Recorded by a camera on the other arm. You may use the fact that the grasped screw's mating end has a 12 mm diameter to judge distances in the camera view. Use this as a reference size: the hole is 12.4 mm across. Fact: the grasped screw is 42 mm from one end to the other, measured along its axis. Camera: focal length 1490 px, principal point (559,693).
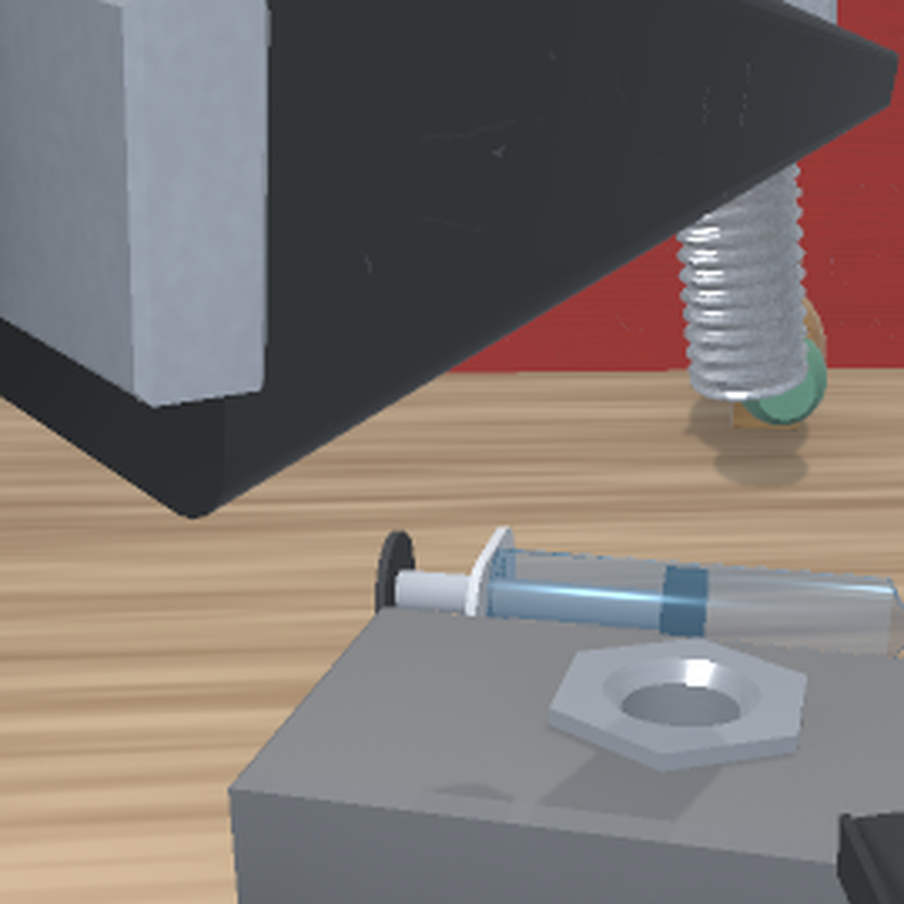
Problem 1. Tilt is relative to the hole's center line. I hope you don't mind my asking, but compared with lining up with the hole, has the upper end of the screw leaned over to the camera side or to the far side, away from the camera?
Camera side
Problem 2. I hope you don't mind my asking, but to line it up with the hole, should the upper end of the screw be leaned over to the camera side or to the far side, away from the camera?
Far side
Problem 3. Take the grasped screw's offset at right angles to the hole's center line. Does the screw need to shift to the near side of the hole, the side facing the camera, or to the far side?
near
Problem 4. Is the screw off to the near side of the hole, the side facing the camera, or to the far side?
far
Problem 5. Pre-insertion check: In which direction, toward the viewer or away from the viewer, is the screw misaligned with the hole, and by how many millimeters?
Away from the viewer, 9 mm
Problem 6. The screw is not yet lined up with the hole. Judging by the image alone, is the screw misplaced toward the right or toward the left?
Toward the right
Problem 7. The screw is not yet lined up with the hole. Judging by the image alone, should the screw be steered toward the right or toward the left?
Toward the left
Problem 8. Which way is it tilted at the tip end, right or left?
right
